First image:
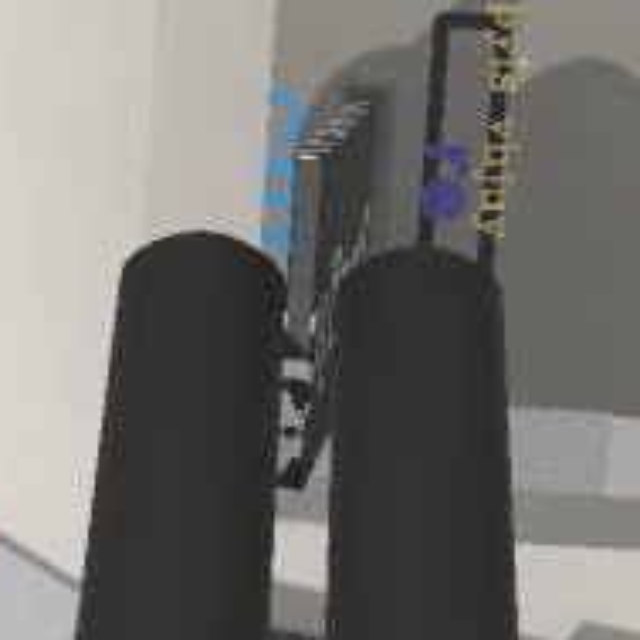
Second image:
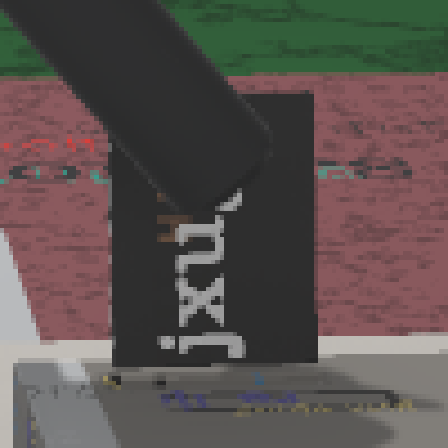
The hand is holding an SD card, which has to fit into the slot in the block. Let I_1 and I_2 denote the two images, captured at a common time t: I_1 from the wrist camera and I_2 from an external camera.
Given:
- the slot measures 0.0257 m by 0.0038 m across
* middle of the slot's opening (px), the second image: [212, 378]
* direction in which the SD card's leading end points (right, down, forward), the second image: [0.03, 1.00, 0.06]
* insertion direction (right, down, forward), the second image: [0.01, 0.97, 0.23]
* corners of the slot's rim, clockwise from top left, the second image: [101, 376], [318, 371], [325, 381], [106, 386]
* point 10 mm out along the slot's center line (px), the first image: [363, 258]
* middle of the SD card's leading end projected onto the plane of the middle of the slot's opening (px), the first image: [355, 232]
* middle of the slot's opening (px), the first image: [358, 234]
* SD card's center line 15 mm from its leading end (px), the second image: [212, 238]
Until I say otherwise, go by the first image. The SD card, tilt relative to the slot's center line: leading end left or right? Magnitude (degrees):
right, 9 degrees
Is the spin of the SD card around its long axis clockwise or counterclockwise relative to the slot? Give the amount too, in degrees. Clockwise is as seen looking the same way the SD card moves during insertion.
0 degrees
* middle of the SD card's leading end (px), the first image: [355, 235]
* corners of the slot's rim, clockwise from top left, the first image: [346, 86], [390, 89], [369, 378], [326, 376]
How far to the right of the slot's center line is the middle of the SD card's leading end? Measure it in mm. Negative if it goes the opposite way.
-0.3
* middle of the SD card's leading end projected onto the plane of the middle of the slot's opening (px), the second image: [214, 378]
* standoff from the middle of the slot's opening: 1.6 mm
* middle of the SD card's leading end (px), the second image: [214, 365]
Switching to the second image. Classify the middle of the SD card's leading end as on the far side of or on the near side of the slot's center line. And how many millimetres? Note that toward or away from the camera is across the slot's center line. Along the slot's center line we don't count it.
far side, 0.3 mm
